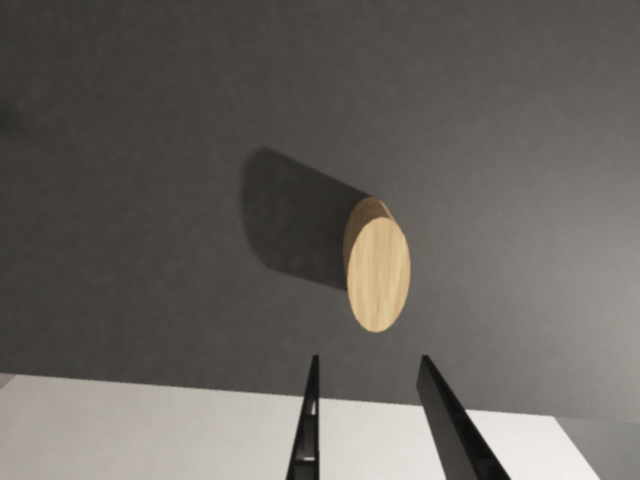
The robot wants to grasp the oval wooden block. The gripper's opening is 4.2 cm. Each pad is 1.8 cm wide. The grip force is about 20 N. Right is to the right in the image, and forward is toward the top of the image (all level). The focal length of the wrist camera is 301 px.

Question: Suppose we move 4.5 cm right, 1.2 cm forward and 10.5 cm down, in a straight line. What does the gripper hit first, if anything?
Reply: The oval wooden block

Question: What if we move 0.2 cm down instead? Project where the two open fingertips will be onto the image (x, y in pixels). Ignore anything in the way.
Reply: (319, 366) and (417, 366)

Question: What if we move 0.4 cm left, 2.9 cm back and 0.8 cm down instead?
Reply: (310, 401) and (397, 401)
